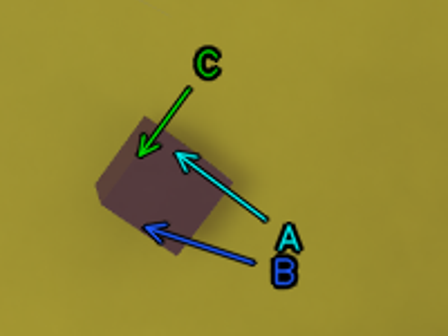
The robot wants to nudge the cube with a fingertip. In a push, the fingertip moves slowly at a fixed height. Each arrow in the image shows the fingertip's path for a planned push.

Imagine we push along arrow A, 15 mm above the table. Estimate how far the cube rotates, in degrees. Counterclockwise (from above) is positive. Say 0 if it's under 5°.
46

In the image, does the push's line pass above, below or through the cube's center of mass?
Above it

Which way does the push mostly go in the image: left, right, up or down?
left

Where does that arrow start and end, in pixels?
From (265, 219) to (177, 153)
